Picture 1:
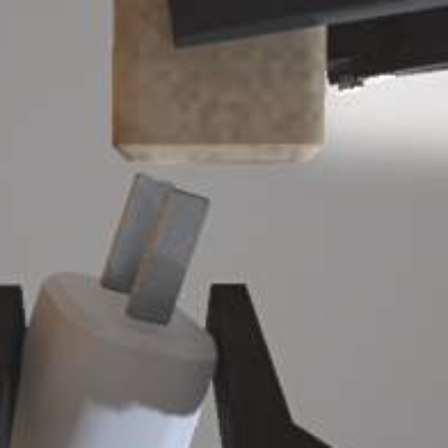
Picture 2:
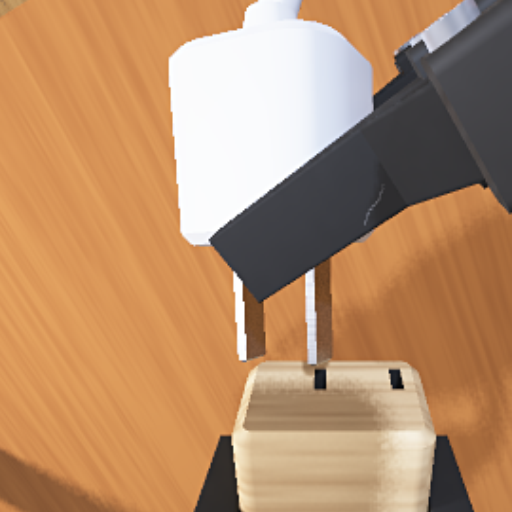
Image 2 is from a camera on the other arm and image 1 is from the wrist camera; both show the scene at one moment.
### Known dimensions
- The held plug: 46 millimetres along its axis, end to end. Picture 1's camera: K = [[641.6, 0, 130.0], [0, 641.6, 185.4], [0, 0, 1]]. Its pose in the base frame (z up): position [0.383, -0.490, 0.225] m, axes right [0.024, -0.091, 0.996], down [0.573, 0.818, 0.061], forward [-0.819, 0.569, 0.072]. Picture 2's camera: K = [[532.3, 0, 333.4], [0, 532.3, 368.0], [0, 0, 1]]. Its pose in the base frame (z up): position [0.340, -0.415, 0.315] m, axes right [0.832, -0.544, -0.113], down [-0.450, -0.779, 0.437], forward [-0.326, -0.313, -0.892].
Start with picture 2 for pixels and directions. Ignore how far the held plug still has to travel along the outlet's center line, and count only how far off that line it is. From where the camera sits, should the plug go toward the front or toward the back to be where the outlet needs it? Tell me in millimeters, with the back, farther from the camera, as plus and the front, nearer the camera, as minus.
-0.9 mm
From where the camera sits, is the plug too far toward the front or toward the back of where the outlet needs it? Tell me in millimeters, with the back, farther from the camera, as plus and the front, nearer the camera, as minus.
+0.9 mm
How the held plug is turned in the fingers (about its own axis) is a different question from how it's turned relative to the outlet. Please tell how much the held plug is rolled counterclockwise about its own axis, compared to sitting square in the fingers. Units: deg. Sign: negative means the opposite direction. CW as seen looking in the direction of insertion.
-19
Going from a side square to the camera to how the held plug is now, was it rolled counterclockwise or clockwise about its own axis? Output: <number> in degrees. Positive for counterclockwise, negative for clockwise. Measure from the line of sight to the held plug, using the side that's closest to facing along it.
-29
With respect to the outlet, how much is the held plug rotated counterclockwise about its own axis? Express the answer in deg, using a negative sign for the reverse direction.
-23
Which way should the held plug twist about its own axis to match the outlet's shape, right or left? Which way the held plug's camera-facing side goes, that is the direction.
right
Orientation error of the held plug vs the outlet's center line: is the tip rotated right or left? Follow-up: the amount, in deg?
1° right
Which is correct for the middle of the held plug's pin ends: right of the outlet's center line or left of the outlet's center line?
left
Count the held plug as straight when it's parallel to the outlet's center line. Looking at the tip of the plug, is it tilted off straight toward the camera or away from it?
Toward
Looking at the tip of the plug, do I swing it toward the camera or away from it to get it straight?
Away
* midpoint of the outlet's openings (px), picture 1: (178, 161)
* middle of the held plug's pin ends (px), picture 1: (171, 184)
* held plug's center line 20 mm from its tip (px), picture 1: (128, 312)
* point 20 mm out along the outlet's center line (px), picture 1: (178, 317)
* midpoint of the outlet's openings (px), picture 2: (358, 379)
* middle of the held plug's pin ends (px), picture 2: (286, 360)
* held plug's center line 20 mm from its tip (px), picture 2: (280, 236)
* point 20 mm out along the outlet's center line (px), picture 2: (361, 263)
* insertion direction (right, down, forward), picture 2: [0.00, 0.87, 0.50]
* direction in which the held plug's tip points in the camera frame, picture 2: [0.03, 0.98, 0.19]
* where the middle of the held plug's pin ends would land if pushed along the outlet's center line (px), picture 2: (286, 377)
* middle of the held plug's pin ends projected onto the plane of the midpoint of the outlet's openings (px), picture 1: (172, 162)
